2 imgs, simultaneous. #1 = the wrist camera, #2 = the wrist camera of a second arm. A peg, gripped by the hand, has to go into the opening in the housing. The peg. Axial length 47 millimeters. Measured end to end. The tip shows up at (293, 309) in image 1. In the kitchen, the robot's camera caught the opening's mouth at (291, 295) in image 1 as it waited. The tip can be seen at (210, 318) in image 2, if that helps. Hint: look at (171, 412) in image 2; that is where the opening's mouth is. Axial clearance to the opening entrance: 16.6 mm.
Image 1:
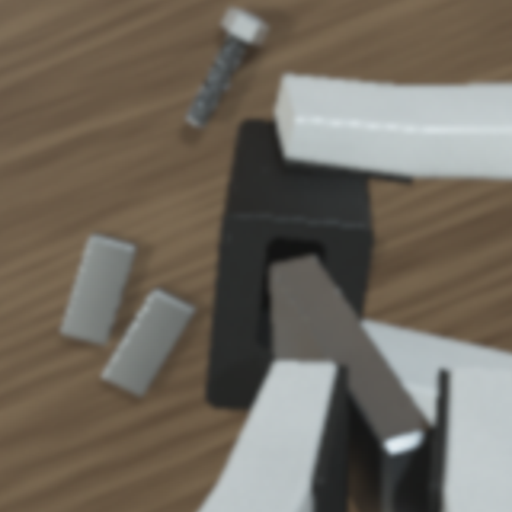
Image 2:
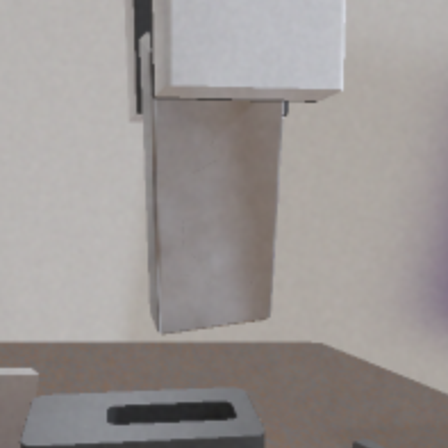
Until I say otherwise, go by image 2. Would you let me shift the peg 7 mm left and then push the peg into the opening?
No. Tilt the peg's tail end 20 deg to the far side, pivoting on its tip. Twist it 9 deg clockwise, as seen from its tail end. Then make that move, and guide it straight in.
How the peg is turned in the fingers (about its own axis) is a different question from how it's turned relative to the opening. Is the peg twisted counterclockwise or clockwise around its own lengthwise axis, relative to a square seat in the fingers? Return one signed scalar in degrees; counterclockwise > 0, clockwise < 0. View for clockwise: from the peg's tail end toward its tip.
0
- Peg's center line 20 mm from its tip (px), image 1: (337, 380)
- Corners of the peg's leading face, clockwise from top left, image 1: (273, 266), (309, 258), (312, 350), (278, 358)
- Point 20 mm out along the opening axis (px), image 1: (288, 358)
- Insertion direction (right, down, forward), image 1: [-0.12, -0.40, 0.91]
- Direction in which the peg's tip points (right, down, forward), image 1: [-0.45, -0.43, 0.78]
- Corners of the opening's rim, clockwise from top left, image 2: (106, 405), (230, 400), (239, 419), (106, 425)
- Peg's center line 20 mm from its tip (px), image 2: (211, 210)
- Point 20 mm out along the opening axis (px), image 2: (168, 299)
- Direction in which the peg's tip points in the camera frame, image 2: [0.00, 0.82, 0.58]
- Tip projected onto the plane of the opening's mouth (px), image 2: (210, 410)
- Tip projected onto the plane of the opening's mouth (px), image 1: (295, 260)
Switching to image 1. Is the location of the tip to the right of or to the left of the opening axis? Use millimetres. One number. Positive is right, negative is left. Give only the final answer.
0
